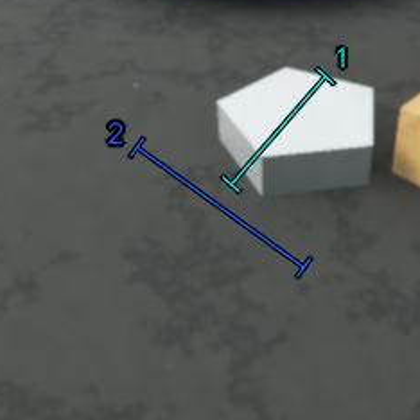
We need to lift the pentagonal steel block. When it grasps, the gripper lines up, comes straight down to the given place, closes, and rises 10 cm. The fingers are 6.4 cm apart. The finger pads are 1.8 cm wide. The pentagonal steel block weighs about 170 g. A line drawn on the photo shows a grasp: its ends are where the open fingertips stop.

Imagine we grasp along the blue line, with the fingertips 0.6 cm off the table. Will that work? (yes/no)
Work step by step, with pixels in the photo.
Open fingertips: (136, 147) and (303, 267)
Way in: clear.
Between the pads: nothing. They close 0.6 cm to the side of it.
Answer: no
